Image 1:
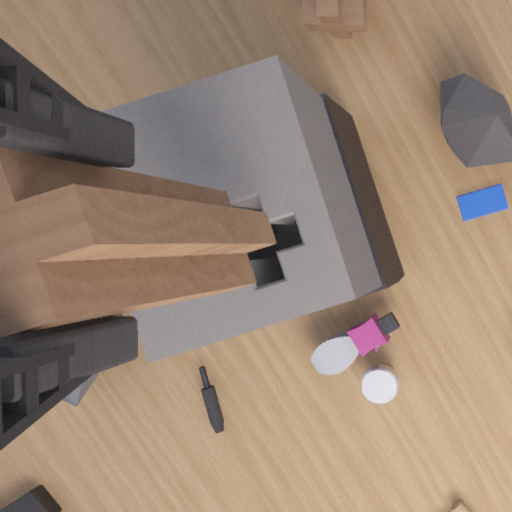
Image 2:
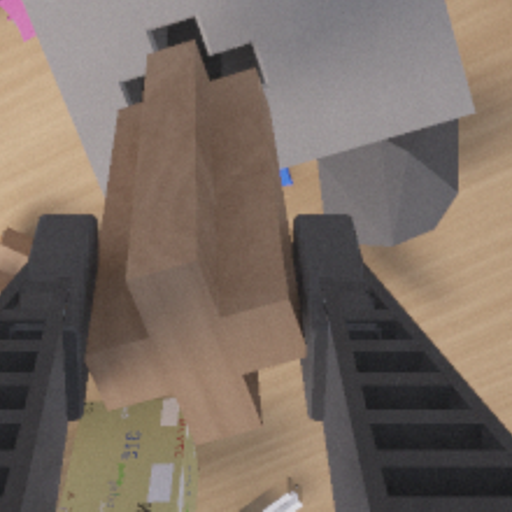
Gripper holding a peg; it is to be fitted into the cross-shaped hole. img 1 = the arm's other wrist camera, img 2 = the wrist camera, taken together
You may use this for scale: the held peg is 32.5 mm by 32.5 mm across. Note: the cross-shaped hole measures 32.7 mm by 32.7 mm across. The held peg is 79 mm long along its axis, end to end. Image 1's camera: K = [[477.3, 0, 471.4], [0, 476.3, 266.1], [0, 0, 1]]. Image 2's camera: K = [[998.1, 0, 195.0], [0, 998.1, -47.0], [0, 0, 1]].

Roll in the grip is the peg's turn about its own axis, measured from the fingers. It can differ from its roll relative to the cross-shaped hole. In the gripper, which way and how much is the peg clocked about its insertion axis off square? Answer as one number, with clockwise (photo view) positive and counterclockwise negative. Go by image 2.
-18.5°

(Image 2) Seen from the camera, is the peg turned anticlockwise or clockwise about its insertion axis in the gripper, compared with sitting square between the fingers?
Anticlockwise

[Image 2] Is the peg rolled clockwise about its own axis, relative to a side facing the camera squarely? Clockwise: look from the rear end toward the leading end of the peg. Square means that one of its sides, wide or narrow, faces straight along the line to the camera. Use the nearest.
No

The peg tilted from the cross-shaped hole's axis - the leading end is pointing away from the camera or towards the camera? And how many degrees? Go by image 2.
Towards, 0.3 degrees

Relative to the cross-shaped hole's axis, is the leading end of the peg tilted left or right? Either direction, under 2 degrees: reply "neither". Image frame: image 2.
neither

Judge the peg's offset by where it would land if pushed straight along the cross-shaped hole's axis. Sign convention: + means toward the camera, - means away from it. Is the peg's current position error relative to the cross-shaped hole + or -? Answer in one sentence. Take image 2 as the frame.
The error is +.

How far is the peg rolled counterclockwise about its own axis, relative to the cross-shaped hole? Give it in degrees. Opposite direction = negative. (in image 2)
0.0

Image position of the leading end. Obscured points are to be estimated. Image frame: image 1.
[226, 242]

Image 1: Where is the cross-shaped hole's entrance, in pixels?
[256, 241]

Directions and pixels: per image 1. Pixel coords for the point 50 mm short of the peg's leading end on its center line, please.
[117, 241]

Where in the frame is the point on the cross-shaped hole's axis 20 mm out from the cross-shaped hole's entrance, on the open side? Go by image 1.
[228, 242]

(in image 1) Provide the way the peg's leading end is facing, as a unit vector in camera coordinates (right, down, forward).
[0.00, -0.05, 1.00]

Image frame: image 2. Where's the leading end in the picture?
[194, 109]

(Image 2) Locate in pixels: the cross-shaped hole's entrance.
[194, 84]

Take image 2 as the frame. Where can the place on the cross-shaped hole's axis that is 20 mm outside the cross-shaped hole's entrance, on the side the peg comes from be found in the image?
[194, 124]

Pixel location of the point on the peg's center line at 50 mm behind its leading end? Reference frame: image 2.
[195, 242]

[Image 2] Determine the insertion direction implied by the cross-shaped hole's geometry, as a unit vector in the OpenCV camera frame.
[0.00, -0.32, 0.95]

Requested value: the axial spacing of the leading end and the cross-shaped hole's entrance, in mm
17 mm

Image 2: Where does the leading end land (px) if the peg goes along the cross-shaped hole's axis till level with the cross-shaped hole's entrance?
[194, 75]

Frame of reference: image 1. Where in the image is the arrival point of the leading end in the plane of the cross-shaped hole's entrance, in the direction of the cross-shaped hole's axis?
[250, 241]
